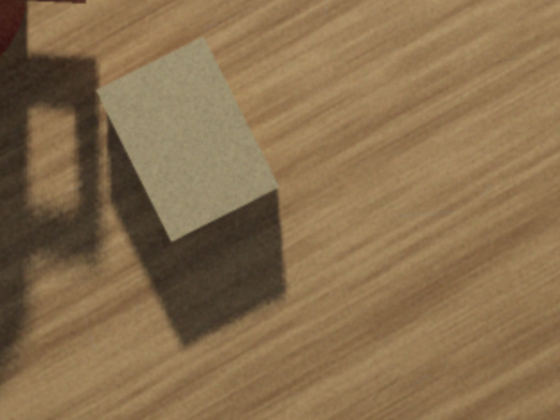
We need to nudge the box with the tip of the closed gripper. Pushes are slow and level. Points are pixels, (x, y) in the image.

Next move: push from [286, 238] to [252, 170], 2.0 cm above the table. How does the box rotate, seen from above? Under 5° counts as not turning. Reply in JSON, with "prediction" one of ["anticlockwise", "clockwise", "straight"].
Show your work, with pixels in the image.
In the image, it goes mostly up.
The center of mass is at [189, 139].
The push's line passes right of the center of mass.
Pushing up, right of the center of mass, turns it counterclockwise.
Answer: {"prediction": "anticlockwise"}
